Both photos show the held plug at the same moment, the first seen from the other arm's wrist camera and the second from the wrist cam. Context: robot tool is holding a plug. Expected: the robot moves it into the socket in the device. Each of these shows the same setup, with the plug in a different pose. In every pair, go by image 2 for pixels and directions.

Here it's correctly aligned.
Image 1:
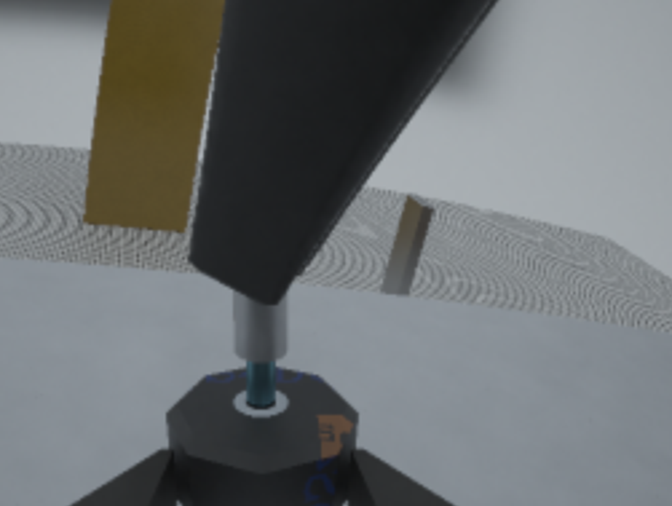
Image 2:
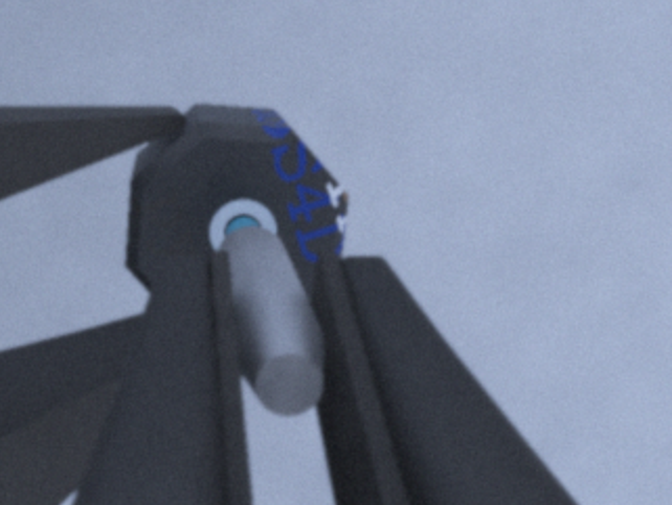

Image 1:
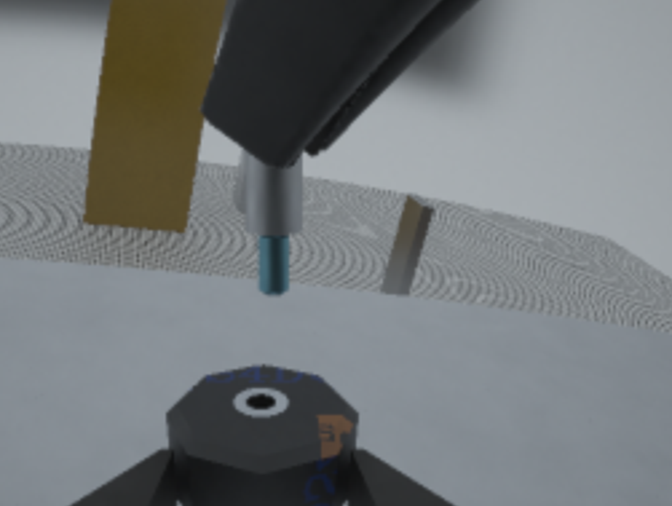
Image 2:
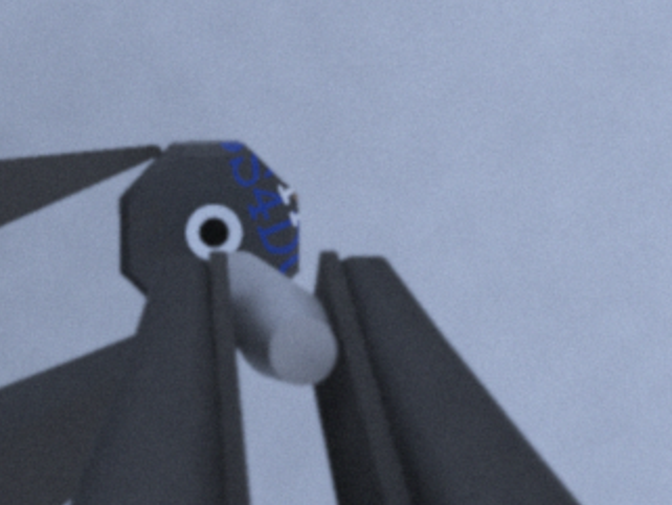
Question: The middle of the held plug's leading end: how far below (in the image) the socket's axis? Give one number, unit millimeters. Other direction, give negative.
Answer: +2.3

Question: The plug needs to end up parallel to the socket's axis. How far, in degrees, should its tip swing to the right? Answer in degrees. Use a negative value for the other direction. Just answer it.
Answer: +7

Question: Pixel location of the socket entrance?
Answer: [214, 232]

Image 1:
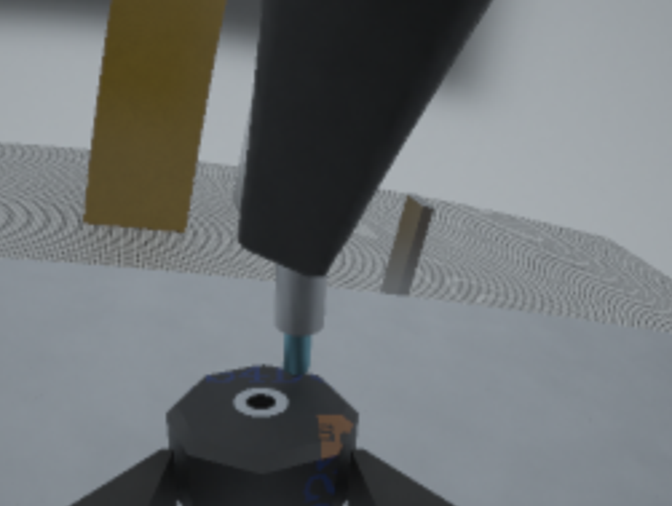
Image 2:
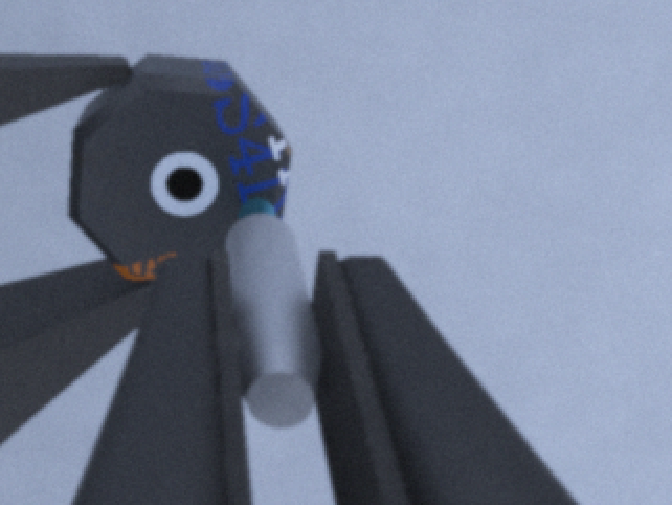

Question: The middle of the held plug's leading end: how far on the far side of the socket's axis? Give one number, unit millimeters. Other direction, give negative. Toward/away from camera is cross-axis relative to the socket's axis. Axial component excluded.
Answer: +6.0

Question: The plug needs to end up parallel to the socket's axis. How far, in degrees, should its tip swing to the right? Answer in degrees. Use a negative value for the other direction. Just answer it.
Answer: -4

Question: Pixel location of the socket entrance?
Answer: [184, 184]
